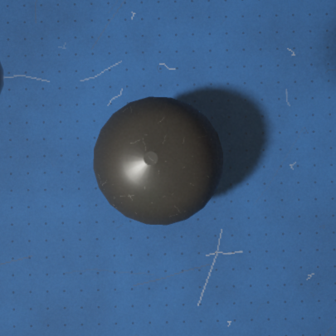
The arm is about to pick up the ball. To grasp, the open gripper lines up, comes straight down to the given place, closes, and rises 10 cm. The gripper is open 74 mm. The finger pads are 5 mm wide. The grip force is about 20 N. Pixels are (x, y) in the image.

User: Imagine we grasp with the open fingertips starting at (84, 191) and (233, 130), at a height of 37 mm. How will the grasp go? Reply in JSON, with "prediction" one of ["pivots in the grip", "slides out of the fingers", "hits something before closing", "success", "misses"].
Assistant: {"prediction": "success"}
